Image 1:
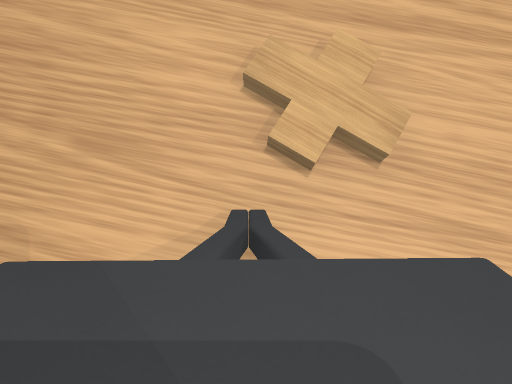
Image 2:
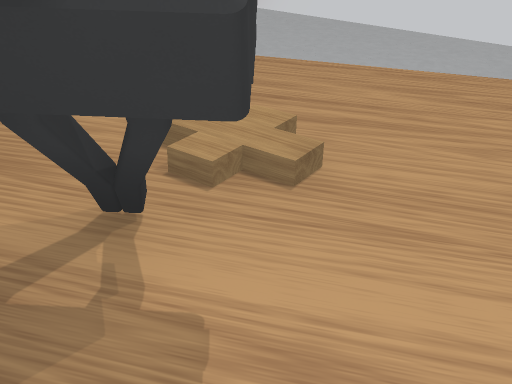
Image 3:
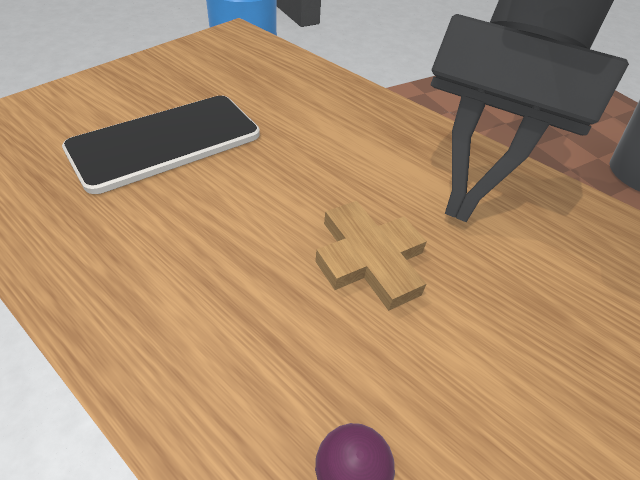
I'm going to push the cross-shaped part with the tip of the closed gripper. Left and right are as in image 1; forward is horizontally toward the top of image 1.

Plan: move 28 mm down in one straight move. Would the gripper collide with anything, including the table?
Yes.

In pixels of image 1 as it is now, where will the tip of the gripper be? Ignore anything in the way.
(248, 228)

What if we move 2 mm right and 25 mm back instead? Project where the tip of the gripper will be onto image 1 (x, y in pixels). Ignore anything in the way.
(252, 276)

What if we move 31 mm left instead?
(180, 220)
